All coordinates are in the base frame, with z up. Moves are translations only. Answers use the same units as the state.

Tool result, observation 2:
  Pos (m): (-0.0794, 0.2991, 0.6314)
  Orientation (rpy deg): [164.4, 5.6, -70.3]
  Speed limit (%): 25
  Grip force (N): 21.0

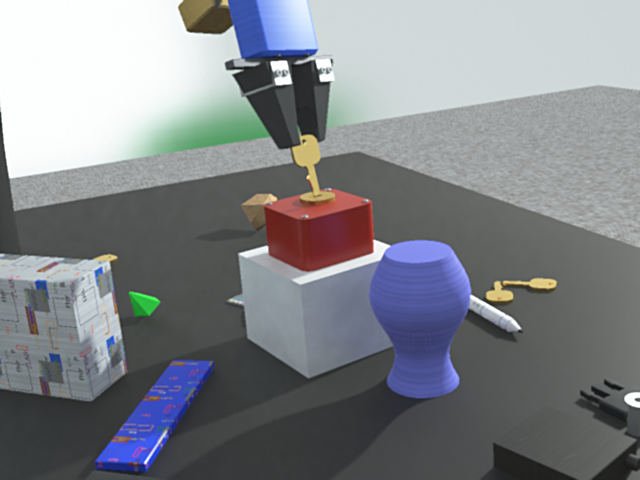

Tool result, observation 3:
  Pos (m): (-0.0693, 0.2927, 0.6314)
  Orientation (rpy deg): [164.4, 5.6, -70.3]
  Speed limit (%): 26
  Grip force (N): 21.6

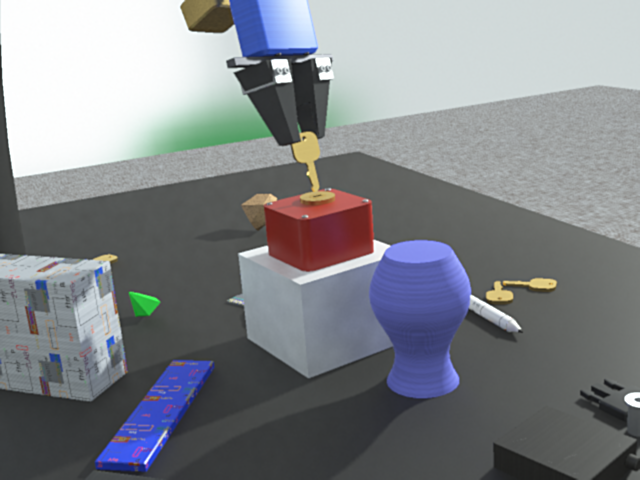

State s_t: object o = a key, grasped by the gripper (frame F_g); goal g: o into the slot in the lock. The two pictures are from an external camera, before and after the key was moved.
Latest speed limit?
26%
